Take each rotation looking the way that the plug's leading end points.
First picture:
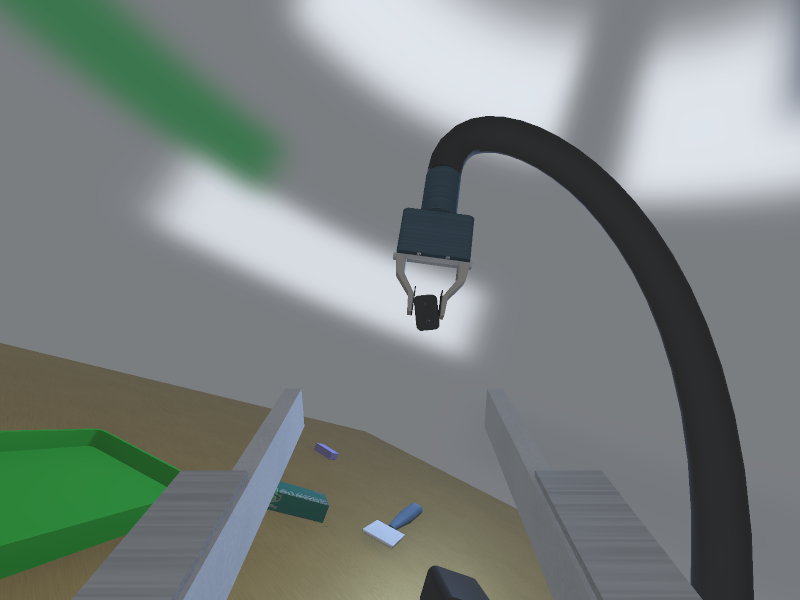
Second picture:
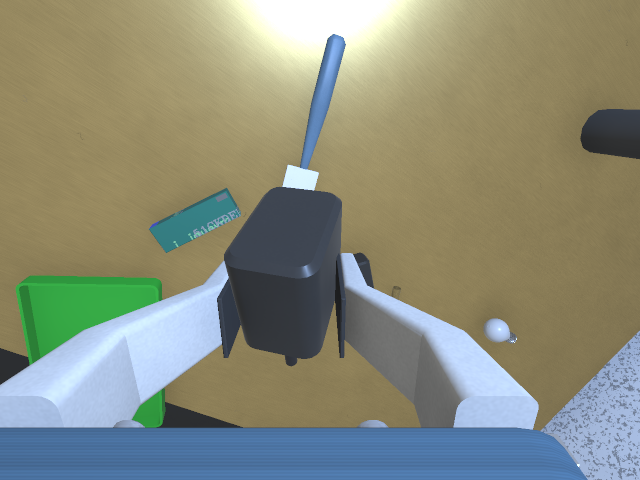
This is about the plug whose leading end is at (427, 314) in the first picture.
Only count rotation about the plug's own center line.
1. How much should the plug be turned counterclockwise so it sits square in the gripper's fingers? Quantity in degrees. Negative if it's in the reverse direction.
14
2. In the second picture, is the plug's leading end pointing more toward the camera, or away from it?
away
